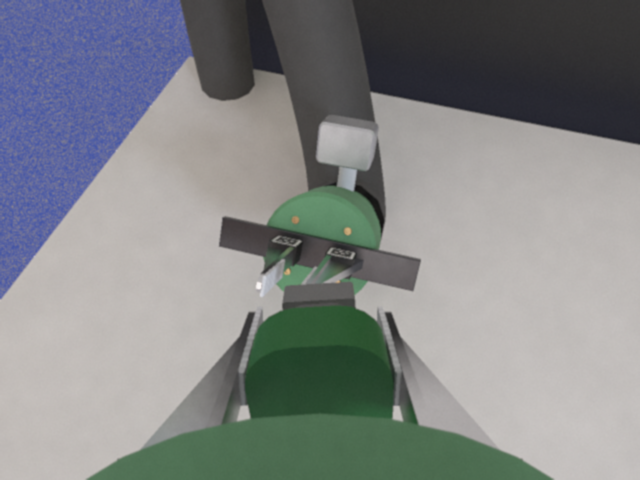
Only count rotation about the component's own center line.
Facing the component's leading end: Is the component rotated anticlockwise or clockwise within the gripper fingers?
clockwise
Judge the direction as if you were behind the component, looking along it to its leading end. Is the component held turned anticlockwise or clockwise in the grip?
anticlockwise
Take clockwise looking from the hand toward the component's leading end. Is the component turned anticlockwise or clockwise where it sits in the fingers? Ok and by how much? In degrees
anticlockwise, 4°
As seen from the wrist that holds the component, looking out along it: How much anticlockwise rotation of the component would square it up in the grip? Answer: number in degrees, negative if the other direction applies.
-4
